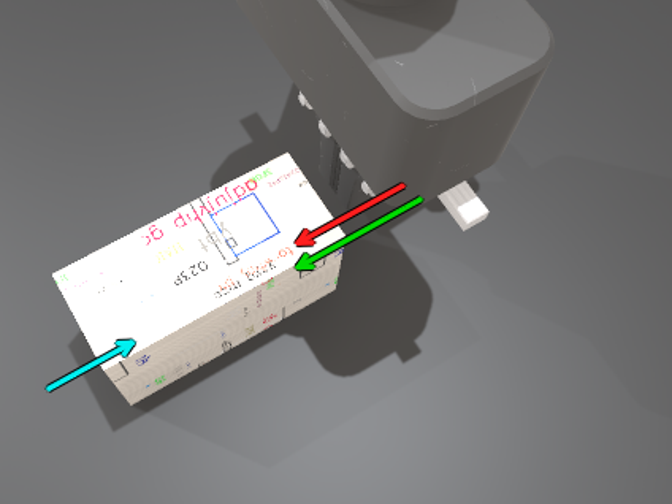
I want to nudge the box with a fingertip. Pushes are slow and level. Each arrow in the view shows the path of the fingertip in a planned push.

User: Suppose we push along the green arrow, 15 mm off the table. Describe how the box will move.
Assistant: It slides along with almost no turn.
